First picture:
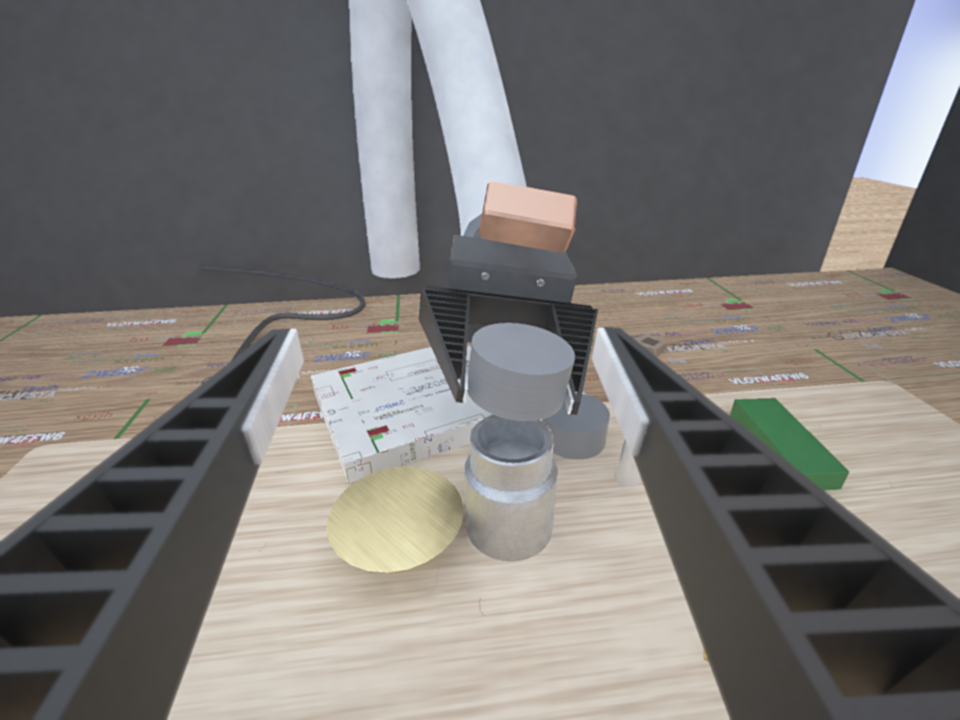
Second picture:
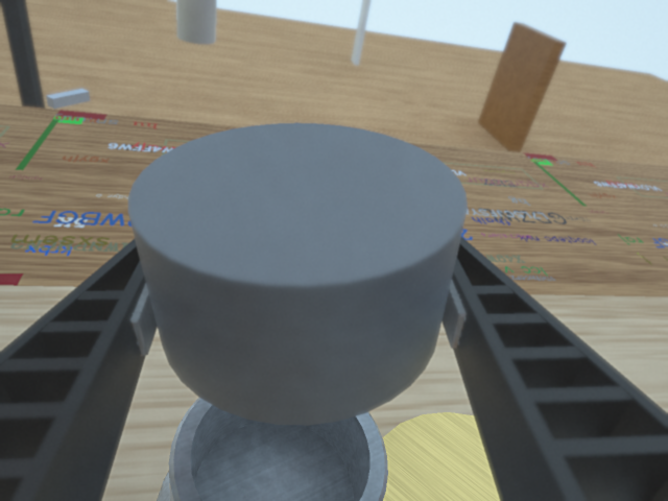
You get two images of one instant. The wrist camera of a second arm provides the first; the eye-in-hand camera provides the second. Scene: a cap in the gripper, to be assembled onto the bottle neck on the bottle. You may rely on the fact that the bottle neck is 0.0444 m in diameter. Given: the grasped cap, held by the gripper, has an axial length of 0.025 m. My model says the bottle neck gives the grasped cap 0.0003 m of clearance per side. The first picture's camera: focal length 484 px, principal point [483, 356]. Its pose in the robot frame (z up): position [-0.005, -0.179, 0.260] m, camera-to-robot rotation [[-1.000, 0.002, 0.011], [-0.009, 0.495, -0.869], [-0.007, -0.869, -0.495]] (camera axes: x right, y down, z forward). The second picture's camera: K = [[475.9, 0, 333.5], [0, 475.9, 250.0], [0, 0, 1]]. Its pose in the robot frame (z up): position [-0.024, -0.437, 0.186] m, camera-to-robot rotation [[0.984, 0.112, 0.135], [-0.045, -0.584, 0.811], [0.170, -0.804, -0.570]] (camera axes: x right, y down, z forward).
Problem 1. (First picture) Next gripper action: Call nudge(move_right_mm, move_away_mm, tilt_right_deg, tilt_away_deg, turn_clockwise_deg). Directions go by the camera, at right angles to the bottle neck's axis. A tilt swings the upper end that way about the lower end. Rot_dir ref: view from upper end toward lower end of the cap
nudge(-0.9, 6.5, -8, 0, 0)
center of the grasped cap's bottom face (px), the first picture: [514, 391]
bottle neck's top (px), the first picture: [511, 435]
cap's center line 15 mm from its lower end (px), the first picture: [519, 364]
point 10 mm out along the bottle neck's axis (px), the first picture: [512, 420]
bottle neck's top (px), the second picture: [283, 448]
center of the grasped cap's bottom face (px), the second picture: [302, 307]
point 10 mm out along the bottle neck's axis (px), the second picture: [288, 418]
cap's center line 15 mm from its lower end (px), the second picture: [301, 237]
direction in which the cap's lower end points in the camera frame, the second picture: [-0.03, 0.81, 0.58]
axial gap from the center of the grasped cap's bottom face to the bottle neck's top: 32.9 mm
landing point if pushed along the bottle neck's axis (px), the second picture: [282, 419]
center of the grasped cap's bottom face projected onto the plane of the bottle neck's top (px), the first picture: [513, 443]
